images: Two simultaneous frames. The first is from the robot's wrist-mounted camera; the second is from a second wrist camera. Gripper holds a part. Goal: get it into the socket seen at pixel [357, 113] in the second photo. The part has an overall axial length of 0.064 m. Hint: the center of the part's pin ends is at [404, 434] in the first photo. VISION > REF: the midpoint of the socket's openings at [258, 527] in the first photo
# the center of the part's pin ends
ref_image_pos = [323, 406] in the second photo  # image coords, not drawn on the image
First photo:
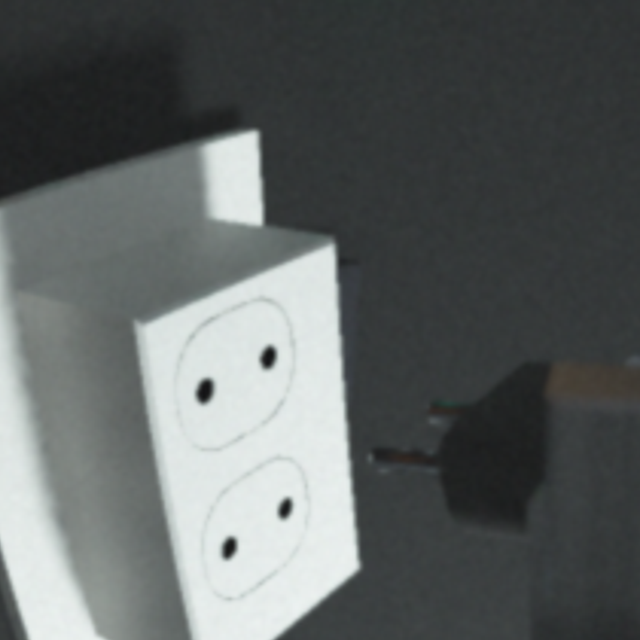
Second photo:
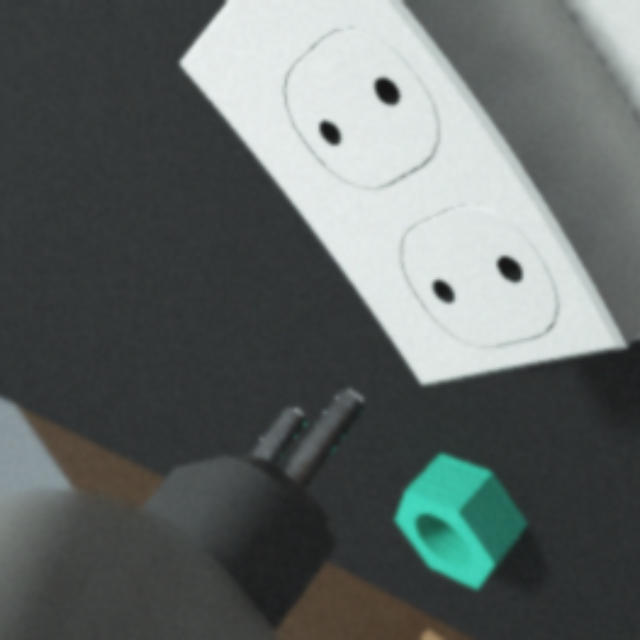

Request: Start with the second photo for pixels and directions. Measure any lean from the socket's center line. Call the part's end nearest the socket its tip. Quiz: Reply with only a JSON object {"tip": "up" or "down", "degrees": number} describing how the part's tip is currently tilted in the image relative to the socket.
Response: {"tip": "up", "degrees": 9}
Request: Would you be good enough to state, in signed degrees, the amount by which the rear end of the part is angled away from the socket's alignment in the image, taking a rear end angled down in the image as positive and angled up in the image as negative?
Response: +9°
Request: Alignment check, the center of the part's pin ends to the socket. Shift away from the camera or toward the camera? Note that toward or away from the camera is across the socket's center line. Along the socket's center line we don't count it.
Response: toward
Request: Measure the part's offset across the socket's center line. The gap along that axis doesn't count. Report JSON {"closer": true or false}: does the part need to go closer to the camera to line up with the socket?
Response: {"closer": true}
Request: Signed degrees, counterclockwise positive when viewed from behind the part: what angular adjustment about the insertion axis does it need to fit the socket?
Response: -3
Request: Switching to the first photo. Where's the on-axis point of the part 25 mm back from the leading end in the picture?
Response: [523, 445]
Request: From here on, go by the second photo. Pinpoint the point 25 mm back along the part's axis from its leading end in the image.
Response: [230, 529]
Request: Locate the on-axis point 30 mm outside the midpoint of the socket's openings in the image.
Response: [244, 190]
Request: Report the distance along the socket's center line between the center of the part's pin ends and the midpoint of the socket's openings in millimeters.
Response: 42.9 mm
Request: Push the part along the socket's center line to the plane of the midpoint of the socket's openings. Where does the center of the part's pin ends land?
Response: [471, 268]
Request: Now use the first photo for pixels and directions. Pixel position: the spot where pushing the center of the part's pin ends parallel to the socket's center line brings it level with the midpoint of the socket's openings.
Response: [235, 386]
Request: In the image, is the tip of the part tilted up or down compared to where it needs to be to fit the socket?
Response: down
